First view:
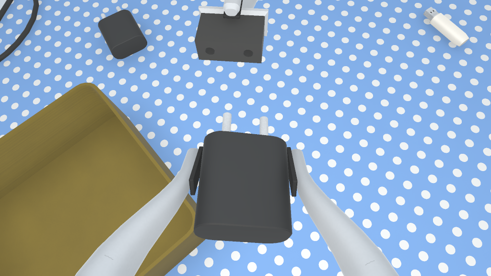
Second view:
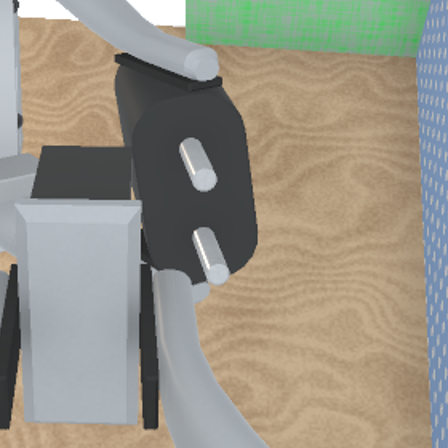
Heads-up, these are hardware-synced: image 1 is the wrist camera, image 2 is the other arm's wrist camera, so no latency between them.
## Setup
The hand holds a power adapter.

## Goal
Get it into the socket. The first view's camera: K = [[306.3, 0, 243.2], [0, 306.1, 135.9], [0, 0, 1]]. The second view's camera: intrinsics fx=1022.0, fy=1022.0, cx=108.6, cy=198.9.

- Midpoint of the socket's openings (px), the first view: [229, 52]
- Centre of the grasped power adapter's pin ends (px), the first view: [245, 116]
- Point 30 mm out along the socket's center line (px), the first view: [220, 102]
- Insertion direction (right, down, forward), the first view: [0.10, -0.88, 0.46]
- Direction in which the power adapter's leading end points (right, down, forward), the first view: [0.02, -0.83, 0.56]
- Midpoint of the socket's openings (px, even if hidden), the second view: [88, 241]
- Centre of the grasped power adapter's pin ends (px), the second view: [211, 229]
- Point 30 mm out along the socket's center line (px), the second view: [96, 161]
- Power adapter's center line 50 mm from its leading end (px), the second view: [174, 140]
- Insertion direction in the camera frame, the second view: [-0.03, 0.45, -0.89]
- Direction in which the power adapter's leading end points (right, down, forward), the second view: [0.07, 0.37, -0.92]
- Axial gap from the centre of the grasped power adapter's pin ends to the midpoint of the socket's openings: 23 mm
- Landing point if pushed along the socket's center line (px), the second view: [219, 299]
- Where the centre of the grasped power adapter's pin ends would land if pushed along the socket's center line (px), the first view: [249, 80]
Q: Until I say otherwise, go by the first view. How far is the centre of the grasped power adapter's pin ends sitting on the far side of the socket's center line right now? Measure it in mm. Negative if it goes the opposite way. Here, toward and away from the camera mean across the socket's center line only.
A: +19
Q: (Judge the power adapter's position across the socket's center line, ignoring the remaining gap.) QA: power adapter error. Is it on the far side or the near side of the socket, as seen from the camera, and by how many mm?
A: Far side, 19 mm
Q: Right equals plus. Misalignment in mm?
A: 13 mm
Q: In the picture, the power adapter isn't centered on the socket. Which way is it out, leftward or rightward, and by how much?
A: Rightward, 13 mm
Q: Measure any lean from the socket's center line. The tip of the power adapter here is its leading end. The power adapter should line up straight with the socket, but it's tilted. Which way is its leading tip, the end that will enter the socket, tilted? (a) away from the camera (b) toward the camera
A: a
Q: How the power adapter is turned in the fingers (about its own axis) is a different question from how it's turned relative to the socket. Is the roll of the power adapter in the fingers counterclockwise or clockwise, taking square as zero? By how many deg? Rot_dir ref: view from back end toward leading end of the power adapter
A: Clockwise, 9°
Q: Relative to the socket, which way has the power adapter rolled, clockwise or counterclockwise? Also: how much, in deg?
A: Clockwise, 9°
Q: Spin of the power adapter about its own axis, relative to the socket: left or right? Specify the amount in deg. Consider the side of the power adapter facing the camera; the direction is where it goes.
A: Right, 9°
